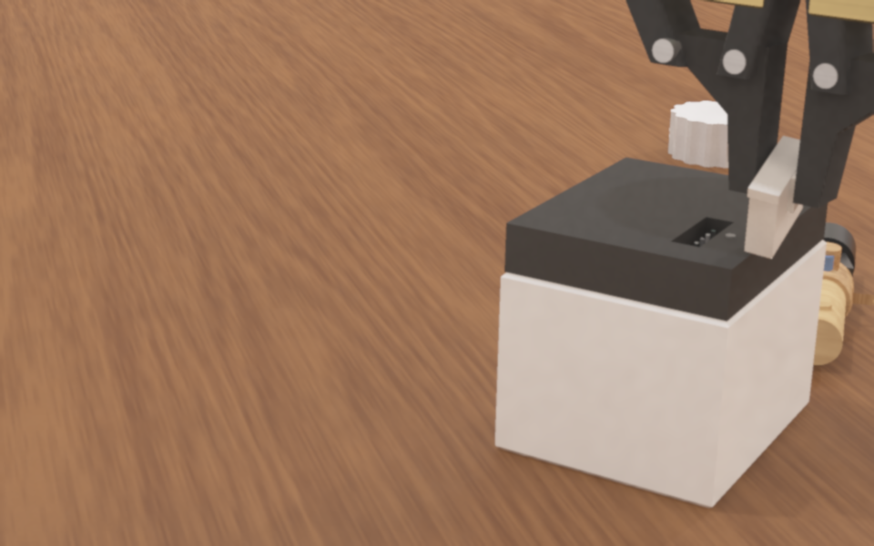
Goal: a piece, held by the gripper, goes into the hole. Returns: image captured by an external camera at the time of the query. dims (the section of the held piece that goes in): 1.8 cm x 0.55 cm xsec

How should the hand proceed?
Swing the piece's tail end 18 degrees further from the camera, pivoting on its leading end. Move the piece 13.8 mm to the left and 4.7 mm further from the camera. Then slide it straight in.
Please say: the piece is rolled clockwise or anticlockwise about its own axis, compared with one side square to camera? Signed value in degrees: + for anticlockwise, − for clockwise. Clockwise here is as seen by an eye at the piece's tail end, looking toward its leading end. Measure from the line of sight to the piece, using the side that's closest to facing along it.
-16
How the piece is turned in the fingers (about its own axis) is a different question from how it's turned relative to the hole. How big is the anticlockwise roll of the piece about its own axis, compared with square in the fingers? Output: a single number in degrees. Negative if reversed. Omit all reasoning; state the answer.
5
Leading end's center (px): [773, 230]
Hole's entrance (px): [702, 231]
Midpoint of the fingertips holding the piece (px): [782, 193]
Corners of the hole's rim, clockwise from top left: [670, 241], [706, 216], [734, 222], [699, 247]
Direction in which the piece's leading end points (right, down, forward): [0.04, 0.78, 0.62]
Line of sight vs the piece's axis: 53 degrees
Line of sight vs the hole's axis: 72 degrees
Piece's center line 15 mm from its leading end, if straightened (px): [780, 157]
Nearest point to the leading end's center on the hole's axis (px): [704, 217]
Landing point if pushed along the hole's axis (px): [772, 244]
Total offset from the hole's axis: 14.6 mm
